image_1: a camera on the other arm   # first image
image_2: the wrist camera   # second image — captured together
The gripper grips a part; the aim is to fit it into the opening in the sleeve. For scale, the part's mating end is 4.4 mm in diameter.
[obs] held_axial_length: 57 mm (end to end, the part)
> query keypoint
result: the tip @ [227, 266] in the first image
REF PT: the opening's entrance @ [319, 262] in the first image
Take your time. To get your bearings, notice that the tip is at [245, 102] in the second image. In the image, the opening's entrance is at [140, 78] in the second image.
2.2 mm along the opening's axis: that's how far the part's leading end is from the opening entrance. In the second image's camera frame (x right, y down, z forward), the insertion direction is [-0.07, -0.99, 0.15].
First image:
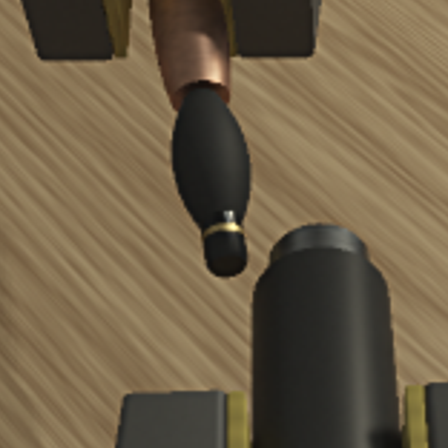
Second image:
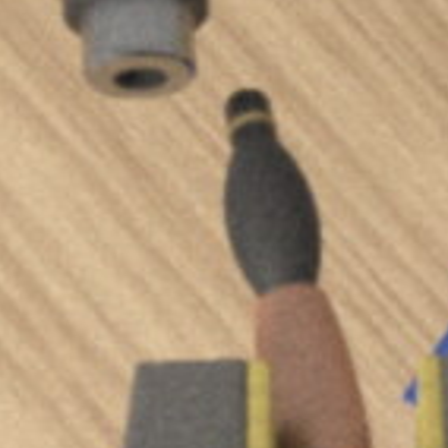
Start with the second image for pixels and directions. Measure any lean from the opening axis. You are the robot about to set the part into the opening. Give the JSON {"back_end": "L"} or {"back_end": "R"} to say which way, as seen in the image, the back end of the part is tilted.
{"back_end": "R"}
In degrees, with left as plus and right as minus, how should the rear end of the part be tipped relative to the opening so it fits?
+6°
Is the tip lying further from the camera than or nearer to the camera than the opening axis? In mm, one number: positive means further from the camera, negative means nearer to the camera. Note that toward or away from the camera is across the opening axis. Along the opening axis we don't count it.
+1.3
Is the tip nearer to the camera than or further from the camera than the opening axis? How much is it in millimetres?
Further, 1.3 mm
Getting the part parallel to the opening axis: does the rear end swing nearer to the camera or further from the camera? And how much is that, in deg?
Further, 17°
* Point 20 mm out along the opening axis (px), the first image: [314, 146]
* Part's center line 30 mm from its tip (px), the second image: [309, 387]
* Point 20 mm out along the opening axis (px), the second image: [153, 296]
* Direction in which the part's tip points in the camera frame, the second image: [-0.17, -0.88, 0.43]
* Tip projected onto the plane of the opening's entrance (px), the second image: [244, 78]
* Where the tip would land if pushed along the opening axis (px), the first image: [227, 280]
